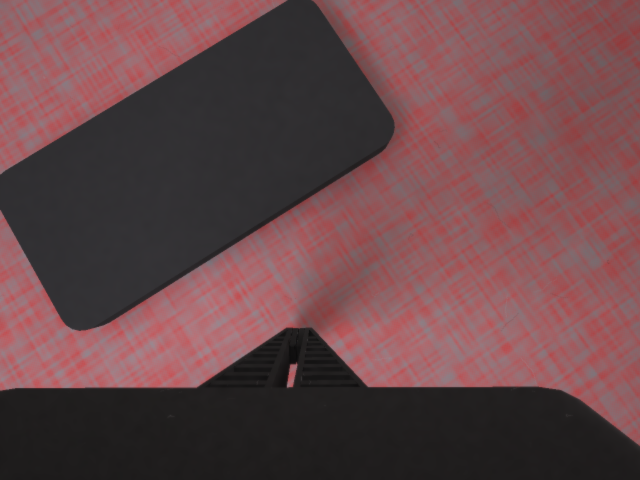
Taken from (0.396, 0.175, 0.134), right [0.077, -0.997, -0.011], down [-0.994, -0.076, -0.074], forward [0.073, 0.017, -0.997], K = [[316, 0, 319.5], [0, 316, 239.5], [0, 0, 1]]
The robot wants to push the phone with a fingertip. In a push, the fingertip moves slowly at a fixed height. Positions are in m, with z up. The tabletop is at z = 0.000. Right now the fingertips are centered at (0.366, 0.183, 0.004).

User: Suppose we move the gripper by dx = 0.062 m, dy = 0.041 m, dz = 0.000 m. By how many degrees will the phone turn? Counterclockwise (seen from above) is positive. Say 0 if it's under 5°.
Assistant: 0
